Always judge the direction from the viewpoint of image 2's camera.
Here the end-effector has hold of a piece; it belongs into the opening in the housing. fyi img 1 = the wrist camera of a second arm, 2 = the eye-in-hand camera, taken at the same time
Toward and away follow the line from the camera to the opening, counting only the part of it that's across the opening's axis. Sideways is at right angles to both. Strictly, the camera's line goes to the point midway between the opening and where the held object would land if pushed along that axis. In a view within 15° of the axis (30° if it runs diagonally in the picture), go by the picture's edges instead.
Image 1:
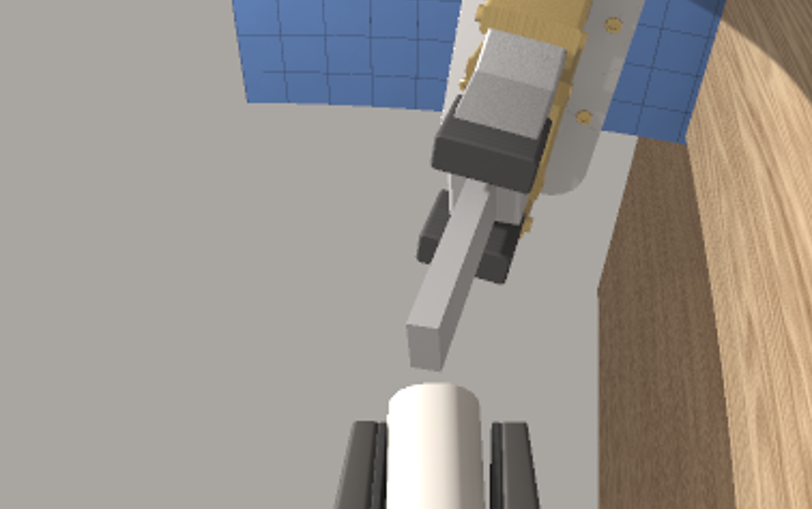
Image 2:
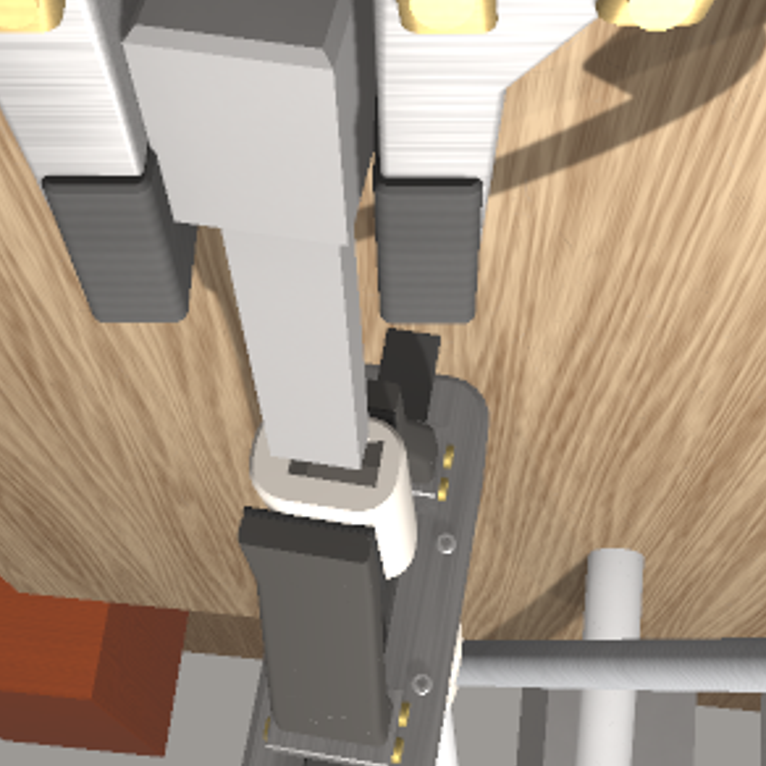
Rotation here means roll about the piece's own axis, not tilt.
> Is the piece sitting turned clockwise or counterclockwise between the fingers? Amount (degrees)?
clockwise, 10°
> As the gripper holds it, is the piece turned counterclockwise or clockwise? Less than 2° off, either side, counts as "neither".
clockwise
